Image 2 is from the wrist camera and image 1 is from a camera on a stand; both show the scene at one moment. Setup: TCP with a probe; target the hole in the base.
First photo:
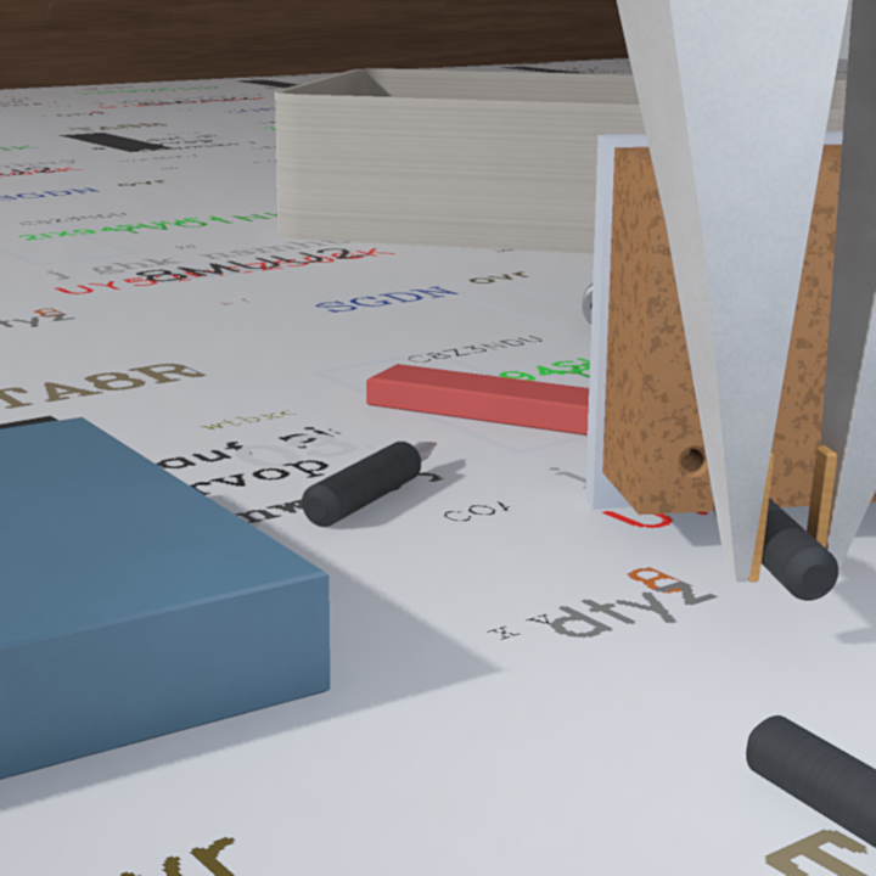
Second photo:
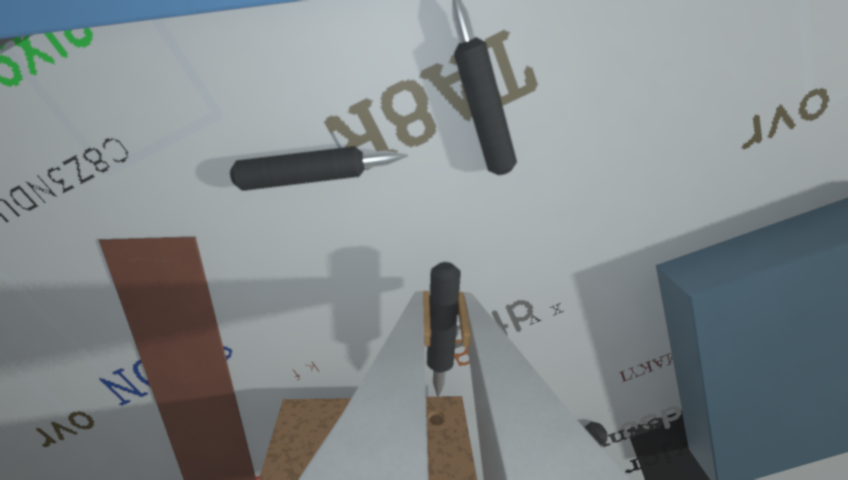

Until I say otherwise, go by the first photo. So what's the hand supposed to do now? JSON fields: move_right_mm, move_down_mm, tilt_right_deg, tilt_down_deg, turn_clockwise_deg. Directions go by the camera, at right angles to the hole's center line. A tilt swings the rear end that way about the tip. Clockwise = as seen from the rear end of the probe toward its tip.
{"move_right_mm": 0.0, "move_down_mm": 0.1, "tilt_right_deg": 0, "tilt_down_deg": 0, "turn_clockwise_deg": 0}
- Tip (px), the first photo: [710, 477]
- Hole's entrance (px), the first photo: [693, 461]
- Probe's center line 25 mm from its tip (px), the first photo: [759, 523]
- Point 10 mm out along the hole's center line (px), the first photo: [710, 478]
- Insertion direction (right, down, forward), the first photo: [-0.17, -0.28, 0.94]
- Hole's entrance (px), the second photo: [436, 418]
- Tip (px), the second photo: [437, 396]
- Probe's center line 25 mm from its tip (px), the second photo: [441, 336]
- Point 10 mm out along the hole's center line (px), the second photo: [437, 396]
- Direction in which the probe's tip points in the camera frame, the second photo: [-0.03, 0.90, 0.43]
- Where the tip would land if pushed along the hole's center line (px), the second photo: [436, 418]
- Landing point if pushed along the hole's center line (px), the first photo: [693, 461]
